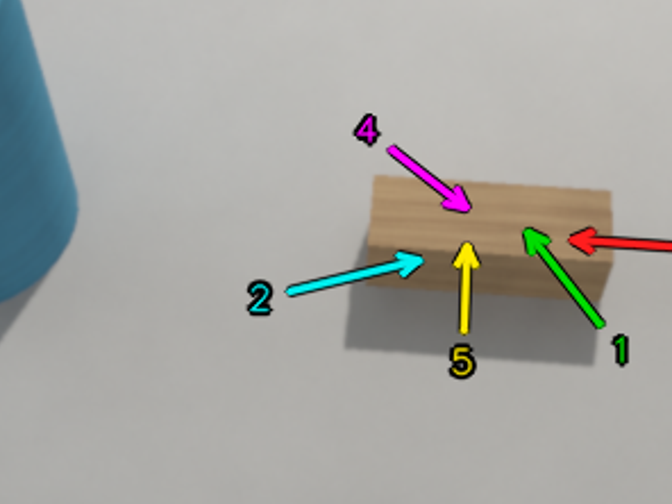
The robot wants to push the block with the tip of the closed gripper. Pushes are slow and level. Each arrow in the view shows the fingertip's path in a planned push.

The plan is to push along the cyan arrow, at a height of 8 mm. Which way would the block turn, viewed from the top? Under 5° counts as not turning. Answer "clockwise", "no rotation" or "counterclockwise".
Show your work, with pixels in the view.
The push goes from (290, 291) to (418, 260).
In the view, it goes mostly right.
The center of mass is at (487, 238). Projected to the push's height, it's at (486, 243).
The push's line passes through the center of mass.
Pushing right, through the center of mass, slides it with almost no turn.
Answer: no rotation
